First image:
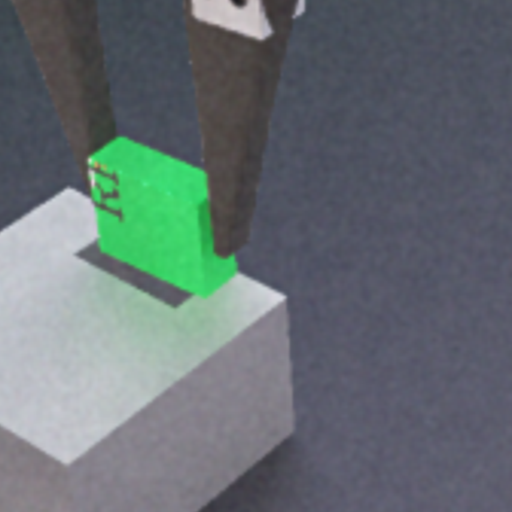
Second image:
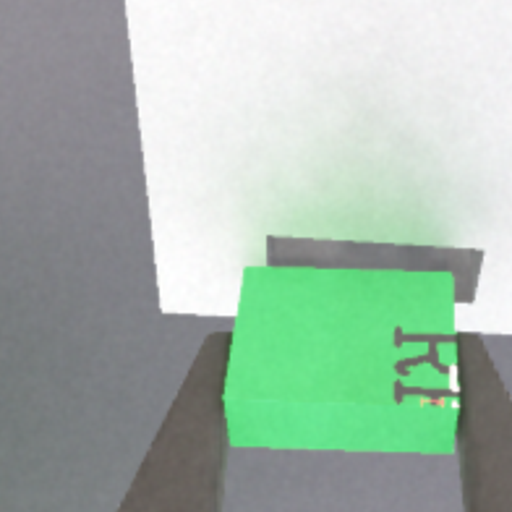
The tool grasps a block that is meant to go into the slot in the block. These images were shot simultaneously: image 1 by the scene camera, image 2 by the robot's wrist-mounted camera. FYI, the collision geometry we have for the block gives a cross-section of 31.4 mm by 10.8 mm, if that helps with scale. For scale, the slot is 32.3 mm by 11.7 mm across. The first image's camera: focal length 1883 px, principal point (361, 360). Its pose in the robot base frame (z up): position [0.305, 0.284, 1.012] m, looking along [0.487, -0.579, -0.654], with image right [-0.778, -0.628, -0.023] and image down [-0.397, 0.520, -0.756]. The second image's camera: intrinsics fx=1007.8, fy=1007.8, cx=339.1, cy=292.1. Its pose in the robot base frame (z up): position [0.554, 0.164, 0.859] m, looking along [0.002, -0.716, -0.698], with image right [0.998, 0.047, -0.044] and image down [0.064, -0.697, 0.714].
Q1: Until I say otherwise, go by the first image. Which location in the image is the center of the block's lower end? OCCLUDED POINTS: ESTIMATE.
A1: (167, 262)
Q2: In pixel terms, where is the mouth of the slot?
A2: (141, 268)
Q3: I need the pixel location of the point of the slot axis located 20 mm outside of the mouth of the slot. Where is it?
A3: (132, 196)
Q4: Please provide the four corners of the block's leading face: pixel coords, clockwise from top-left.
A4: (100, 250), (131, 227), (236, 274), (205, 299)
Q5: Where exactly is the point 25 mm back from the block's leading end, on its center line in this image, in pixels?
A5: (157, 171)
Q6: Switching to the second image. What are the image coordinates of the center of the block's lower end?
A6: (347, 293)
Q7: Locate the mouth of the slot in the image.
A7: (372, 270)
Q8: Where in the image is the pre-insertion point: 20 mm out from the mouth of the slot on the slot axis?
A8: (369, 372)
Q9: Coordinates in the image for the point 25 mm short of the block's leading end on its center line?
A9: (340, 424)
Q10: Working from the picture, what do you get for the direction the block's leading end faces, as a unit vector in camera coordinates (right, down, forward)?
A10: [0.04, -0.72, 0.69]
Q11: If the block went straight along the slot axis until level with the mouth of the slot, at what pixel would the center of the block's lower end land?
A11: (347, 292)
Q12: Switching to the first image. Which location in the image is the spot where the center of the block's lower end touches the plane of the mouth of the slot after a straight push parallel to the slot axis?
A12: (167, 263)
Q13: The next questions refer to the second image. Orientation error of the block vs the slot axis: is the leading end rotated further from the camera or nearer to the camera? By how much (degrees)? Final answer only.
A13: 0 deg
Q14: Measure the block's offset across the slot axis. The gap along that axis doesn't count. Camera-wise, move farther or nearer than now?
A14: Nearer
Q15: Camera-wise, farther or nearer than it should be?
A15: Farther
